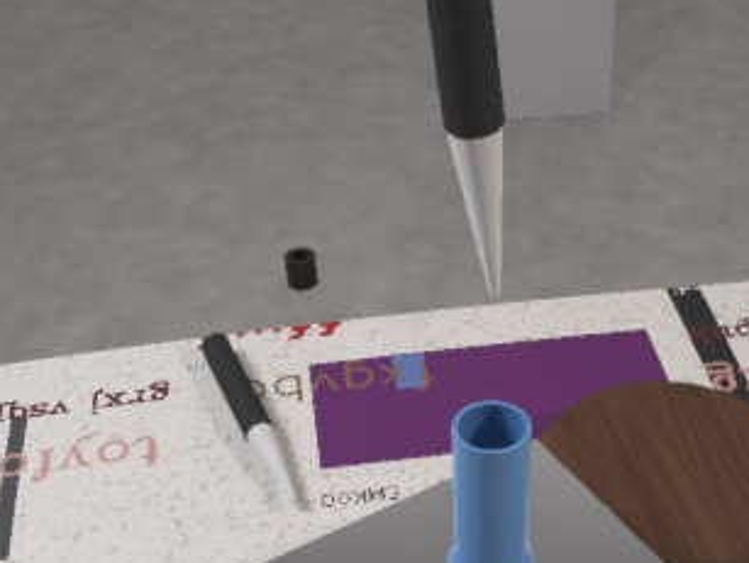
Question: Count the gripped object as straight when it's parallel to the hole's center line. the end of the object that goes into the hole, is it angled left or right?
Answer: right
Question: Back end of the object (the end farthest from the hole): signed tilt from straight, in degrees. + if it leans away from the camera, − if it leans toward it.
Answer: 2°
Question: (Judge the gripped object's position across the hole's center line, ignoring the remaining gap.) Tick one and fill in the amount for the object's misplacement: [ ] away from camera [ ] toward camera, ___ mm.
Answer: Toward camera, 2.1 mm
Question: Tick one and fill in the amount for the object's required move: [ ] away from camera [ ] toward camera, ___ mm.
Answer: Away from camera, 2.1 mm
